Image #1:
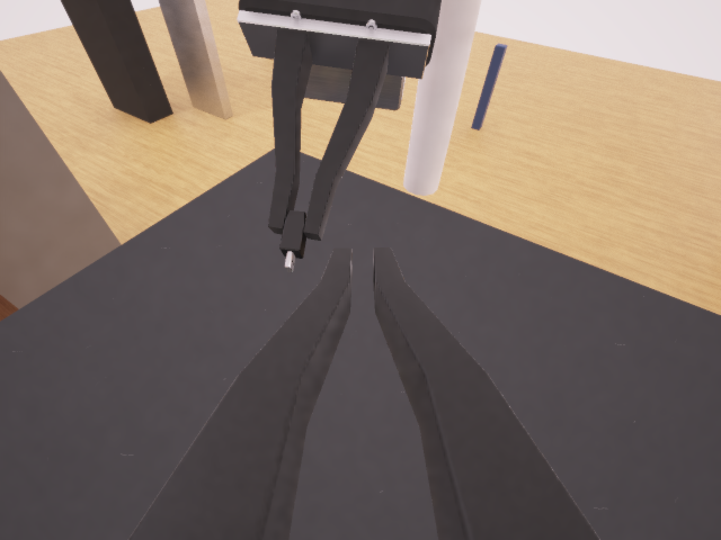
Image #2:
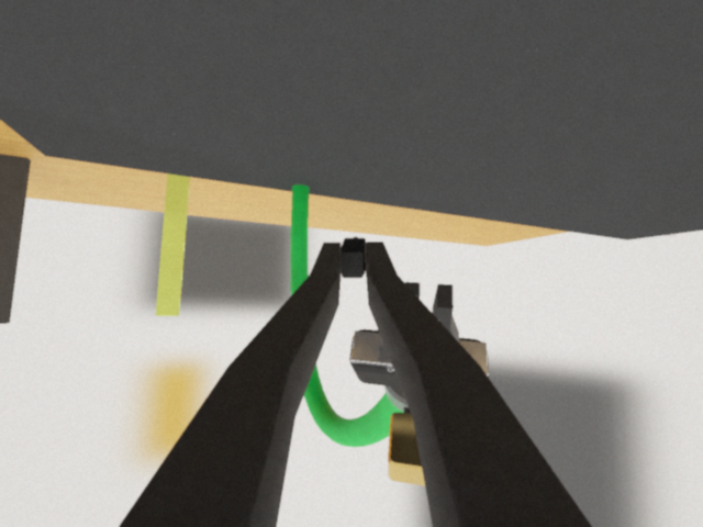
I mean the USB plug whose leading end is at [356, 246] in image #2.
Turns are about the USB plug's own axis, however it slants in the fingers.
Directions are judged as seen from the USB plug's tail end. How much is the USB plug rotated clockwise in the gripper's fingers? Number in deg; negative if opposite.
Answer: -1
